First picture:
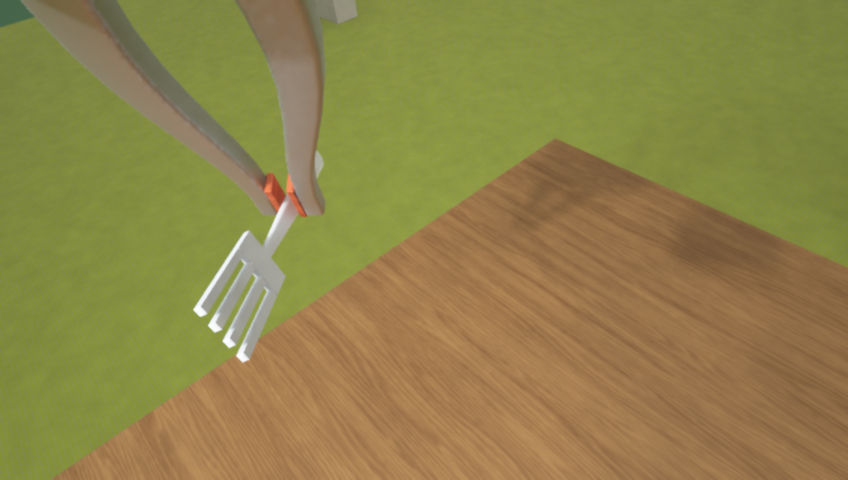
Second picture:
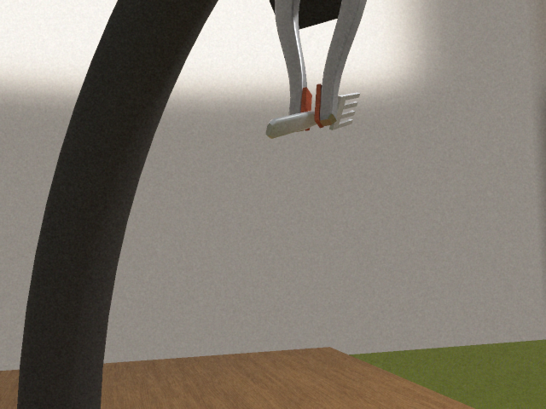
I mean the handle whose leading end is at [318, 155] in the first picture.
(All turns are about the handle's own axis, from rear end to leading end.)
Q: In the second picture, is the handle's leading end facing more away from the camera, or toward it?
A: Toward

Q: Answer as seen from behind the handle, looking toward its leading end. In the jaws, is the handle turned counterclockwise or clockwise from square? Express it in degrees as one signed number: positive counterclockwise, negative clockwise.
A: +28

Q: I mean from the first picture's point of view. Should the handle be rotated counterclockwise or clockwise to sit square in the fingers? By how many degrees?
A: Clockwise, 28 degrees

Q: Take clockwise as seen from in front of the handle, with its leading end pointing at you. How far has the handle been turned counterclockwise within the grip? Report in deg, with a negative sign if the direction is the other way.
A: -28
